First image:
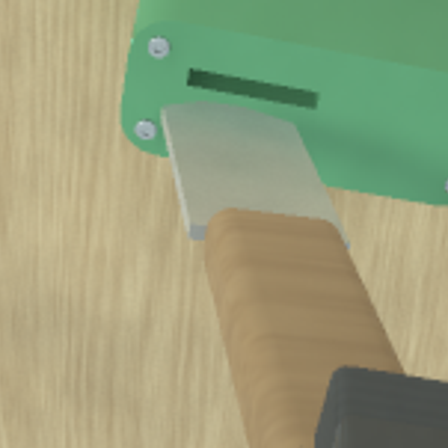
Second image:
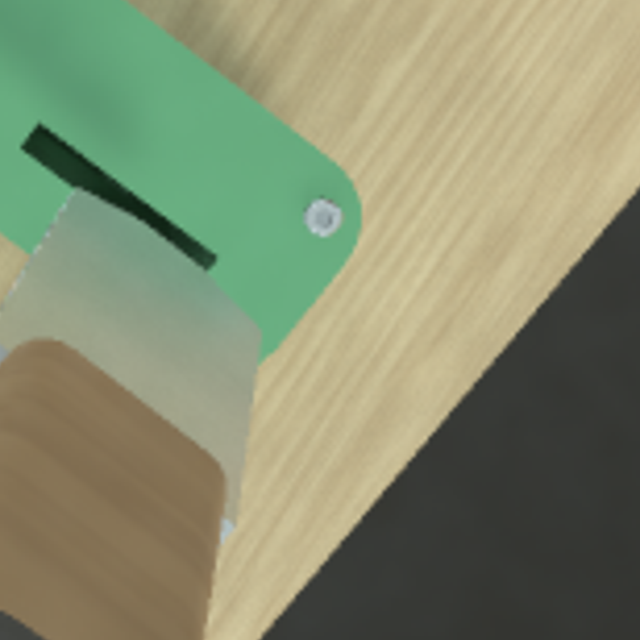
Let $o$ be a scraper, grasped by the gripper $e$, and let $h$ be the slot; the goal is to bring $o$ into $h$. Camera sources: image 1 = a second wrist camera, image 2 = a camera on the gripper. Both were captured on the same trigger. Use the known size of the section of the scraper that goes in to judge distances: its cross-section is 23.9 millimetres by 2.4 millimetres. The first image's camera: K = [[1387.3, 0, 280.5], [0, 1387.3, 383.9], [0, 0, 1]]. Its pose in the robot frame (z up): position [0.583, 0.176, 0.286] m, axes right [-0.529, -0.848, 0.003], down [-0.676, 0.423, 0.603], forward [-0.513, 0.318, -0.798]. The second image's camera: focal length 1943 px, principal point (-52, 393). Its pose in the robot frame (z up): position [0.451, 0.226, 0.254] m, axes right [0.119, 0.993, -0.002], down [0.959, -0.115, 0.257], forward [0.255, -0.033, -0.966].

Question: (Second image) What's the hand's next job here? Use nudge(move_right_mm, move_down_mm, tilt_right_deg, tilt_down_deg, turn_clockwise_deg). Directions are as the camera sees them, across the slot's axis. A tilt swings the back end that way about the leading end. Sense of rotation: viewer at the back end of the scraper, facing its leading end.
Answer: nudge(-4.4, -3.3, 11, -3, 0)
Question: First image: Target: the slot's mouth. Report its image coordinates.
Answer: (253, 89)
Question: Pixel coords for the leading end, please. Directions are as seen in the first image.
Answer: (223, 106)
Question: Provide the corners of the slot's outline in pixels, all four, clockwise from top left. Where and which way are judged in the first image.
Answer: (189, 68), (319, 92), (315, 109), (186, 85)
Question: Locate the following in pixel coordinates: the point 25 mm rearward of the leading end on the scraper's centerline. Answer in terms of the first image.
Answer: (239, 153)
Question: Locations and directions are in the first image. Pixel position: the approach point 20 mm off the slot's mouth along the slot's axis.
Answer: (251, 137)
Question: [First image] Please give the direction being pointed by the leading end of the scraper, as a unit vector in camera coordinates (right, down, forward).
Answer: [-0.15, -0.49, 0.86]
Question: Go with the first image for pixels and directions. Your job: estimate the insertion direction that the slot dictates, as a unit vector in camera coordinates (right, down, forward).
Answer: [0.00, -0.60, 0.80]
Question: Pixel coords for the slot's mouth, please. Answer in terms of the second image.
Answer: (120, 203)
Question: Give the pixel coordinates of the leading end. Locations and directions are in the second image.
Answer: (169, 249)
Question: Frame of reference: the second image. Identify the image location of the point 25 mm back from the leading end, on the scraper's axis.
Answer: (147, 312)
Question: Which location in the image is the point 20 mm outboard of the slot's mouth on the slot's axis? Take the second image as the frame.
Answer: (136, 235)
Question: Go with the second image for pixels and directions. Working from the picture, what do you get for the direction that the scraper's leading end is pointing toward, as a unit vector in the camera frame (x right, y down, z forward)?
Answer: [0.19, -0.31, 0.93]
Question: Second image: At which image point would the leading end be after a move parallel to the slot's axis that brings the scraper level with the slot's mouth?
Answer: (159, 232)
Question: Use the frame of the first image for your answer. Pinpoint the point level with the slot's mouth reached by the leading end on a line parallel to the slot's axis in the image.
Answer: (224, 83)
